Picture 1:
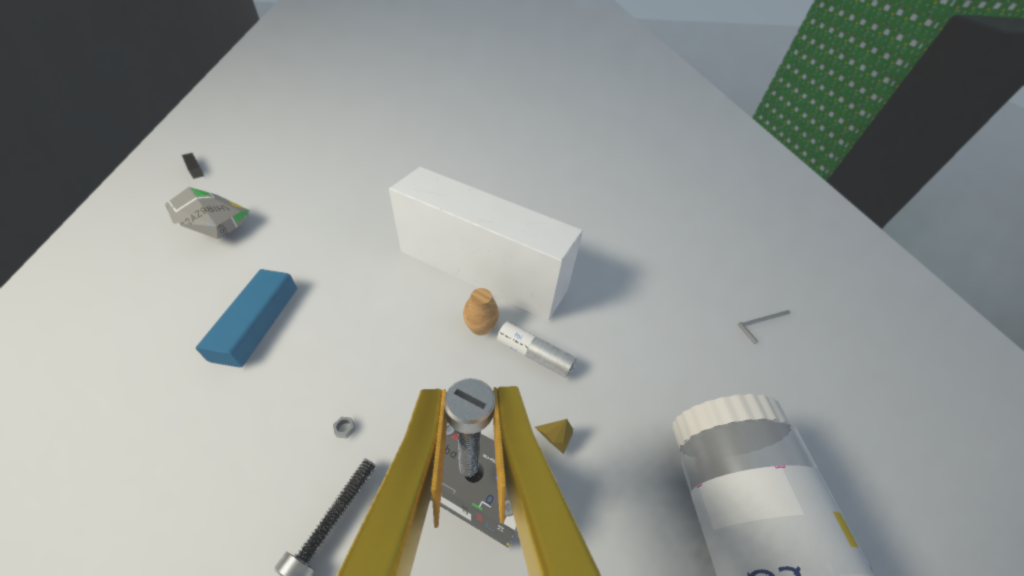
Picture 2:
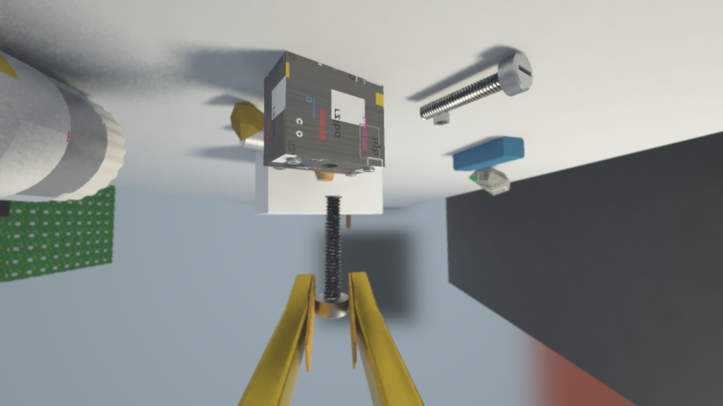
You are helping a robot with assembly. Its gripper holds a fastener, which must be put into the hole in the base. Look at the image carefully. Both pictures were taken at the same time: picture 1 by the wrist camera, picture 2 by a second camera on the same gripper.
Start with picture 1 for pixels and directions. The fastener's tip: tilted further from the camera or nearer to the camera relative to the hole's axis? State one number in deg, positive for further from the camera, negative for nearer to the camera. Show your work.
Tip at (468, 466)
50 mm back along its center line: (469, 402)
If it were straight, that would be at (466, 411)
The difference has a component of 8.7 px further from the camera
At about 3.15 px/mm, that's 8.7 / 3.15 = 2.8 mm
Its rear end leans asin(2.8 / 50) = 3° that way, so its tip points nearer to the camera
Answer: -3

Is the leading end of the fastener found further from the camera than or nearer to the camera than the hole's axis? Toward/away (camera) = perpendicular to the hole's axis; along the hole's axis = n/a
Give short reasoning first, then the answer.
Picture 1: tip at (468, 466), hole at (473, 471)
Picture 2: tip at (333, 195), hole at (328, 165)
Let g be the gap along the axis, d the offset away from picture 1's camera, and s the offset to the right in picture 1
s ≈ -2.1 mm
In picture 1 it looks 2.0 mm out along the axis: 0.29 g + 0.96 d + 0.02 s = 2.0
In picture 2 it looks 13.3 mm out along the axis: 0.98 g + 0.19 d + 0.01 s = 13.3
Solving: g = 14.0 mm, d = -2.1 mm
Answer: nearer

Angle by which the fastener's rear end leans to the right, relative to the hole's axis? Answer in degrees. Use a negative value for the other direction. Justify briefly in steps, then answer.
Tip at (468, 466)
50 mm back along its center line: (469, 402)
If it were straight, that would be at (466, 411)
The difference has a component of 3.9 px to the right
At about 3.36 px/mm, that's 3.9 / 3.36 = 1.2 mm
Its rear end leans asin(1.2 / 50) = 1° that way, so its tip points to the left
Answer: +1

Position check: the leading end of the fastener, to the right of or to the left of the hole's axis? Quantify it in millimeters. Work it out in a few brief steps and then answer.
Tip at (468, 466), hole at (473, 471)
Gap along the axis ≈ 14.0 mm
Pushed straight in, it lands at (469, 477)
Its miss has a component of 5.1 px to the left
Scale that way ≈ 2.4 px/mm
Offset = 5.1 / 2.4 = 2.1 mm
Answer: 2.1 mm left

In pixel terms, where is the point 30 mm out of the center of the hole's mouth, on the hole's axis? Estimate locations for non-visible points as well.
(473, 445)

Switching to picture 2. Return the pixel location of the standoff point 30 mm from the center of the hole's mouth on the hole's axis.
(329, 231)

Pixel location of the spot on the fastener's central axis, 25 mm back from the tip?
(332, 251)

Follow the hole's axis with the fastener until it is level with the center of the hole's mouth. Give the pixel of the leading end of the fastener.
(333, 164)
